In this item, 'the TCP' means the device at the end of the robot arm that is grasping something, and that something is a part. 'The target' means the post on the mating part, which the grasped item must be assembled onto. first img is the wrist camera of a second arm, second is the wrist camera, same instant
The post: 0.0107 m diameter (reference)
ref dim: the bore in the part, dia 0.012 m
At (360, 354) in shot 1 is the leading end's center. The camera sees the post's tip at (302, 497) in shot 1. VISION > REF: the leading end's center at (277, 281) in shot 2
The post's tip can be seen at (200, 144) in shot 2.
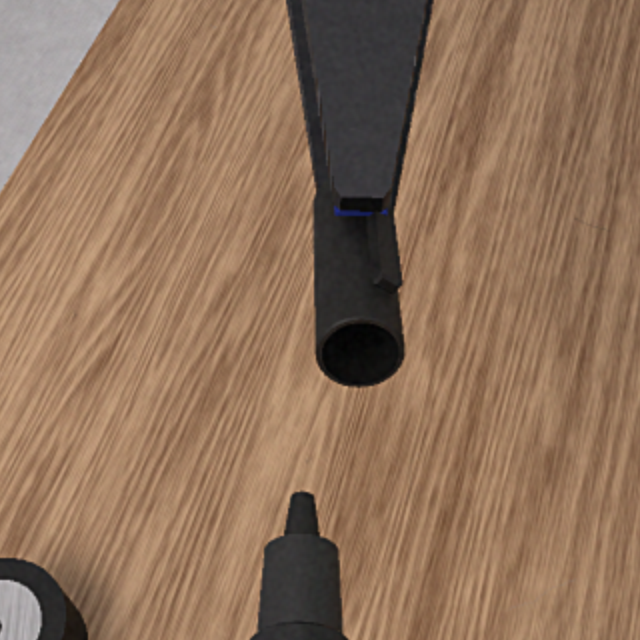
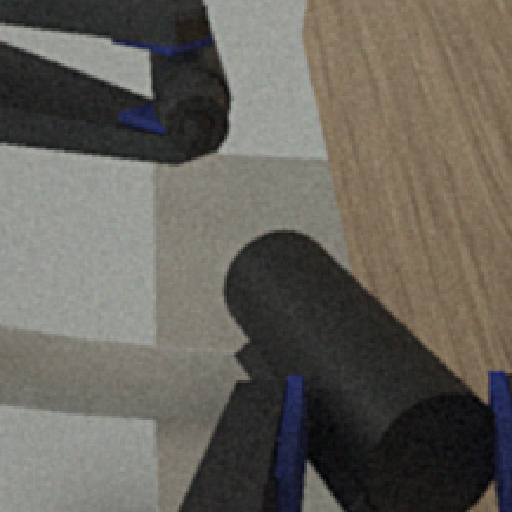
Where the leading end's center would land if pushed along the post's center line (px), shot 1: (363, 524)
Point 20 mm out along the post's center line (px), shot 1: (304, 378)
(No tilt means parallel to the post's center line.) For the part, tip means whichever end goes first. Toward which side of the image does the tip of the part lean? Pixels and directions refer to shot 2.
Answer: Left
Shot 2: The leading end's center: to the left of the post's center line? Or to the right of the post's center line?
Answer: Right
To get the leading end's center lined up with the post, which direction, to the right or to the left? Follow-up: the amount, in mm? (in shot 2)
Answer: 5.5 mm left
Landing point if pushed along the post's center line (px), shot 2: (252, 193)
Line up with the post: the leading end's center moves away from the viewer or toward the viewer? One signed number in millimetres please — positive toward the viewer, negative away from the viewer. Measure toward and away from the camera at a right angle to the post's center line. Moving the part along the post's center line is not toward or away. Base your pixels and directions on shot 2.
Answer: 9.3
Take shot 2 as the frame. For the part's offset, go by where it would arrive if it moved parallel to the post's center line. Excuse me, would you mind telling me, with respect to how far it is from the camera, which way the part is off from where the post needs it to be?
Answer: Too far from the camera
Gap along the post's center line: 30.1 mm
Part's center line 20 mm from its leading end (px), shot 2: (338, 351)
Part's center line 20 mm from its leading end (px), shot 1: (355, 280)
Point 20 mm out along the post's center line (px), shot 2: (210, 194)
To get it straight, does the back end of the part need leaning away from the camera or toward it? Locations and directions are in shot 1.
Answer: Toward the camera
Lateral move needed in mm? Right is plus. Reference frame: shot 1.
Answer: -8.2 mm
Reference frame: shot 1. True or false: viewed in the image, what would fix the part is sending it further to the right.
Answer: False
